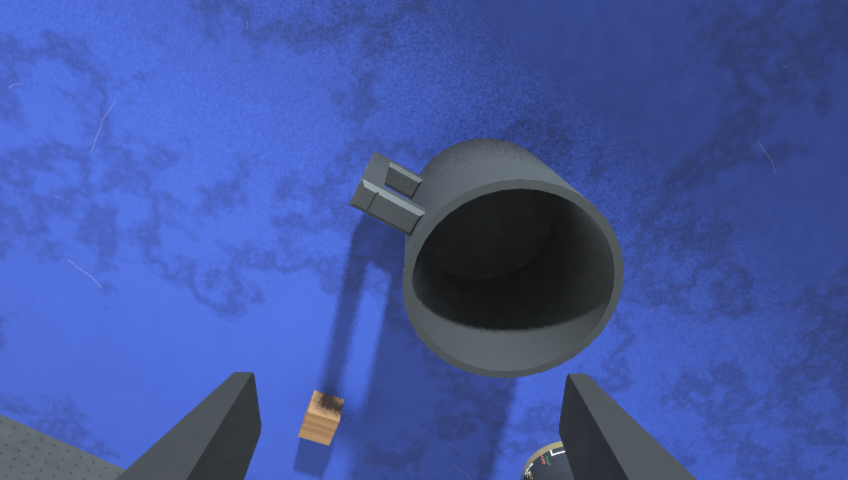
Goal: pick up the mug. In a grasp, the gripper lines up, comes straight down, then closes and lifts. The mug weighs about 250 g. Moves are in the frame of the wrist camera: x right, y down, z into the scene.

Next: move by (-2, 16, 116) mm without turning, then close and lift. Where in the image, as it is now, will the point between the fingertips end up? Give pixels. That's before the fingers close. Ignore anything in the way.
(413, 350)

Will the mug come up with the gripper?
No

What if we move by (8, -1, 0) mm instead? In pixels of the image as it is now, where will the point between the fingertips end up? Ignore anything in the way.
(447, 395)

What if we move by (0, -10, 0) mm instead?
(411, 355)

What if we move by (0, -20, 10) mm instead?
(412, 309)

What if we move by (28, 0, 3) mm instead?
(529, 397)
